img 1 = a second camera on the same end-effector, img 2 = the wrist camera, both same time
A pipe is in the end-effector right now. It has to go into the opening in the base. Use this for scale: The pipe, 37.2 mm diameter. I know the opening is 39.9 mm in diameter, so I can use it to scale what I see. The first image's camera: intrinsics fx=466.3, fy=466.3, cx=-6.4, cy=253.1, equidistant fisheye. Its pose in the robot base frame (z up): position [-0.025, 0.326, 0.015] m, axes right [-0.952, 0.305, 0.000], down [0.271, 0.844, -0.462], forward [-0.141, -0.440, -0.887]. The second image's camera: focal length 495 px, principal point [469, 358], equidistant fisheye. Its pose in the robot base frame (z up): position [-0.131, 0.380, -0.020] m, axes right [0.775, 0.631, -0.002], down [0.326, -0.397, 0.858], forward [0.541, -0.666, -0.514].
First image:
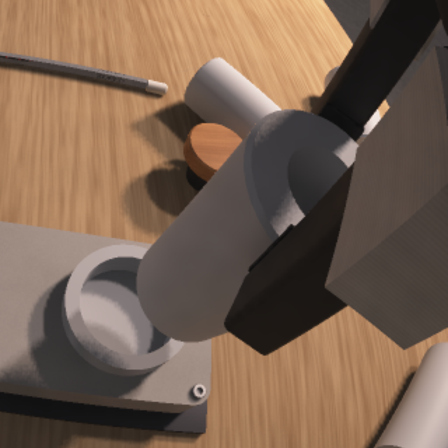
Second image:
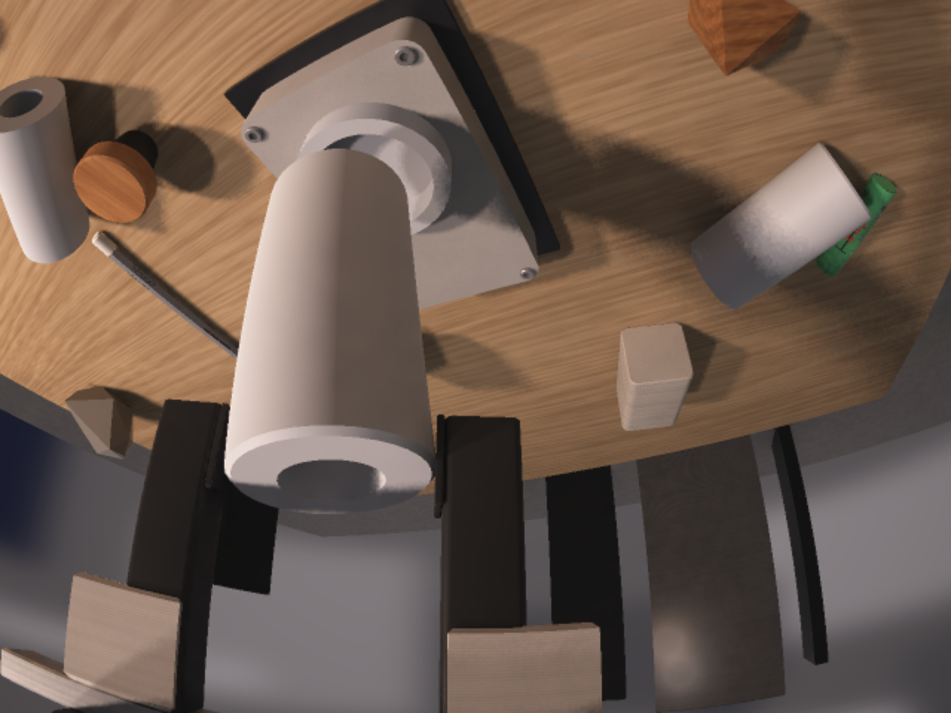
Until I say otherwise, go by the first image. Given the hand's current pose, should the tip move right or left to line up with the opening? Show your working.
Tip at [189, 286], opening at [131, 304]
Gap along the axis ≈ 25.4 mm
Pushed straight in, it lands at [164, 313]
Its miss has a component of 31.8 px right
Scale that way ≈ 2.48 px/mm
Offset = 31.8 / 2.48 = 12.8 mm
Answer: Left

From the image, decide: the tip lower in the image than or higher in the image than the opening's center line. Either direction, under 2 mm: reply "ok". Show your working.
Tip at [189, 286], opening at [131, 304]
Gap along the axis ≈ 25.4 mm
Pushed straight in, it lands at [164, 313]
Its miss has a component of 10.7 px down in the image
Scale that way ≈ 2.5 px/mm
Offset = 10.7 / 2.5 = 4.3 mm
Answer: Lower

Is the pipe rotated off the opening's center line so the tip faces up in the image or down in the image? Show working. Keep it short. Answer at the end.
Tip at [189, 286]
50 mm back along its center line: [264, 234]
If it were straight, that would be at [259, 203]
The difference has a component of 31.0 px down in the image
At about 3.74 px/mm, that's 31.0 / 3.74 = 8.3 mm
Its tail end leans asin(8.3 / 50) = 10° that way, so its tip points up in the image
Answer: Up

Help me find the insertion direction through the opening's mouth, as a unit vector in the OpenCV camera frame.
[0.00, 0.46, 0.89]

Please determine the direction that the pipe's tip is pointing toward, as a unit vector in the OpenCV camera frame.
[0.01, 0.31, 0.95]

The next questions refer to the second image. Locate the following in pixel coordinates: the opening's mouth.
[371, 185]

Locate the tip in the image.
[338, 208]

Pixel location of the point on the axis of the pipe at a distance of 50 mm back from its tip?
[331, 361]

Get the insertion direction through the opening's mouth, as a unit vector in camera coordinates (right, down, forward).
[0.00, -0.86, 0.51]

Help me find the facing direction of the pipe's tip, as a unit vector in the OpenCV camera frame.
[-0.14, -0.81, 0.57]

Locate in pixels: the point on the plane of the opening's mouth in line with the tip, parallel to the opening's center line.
[354, 153]
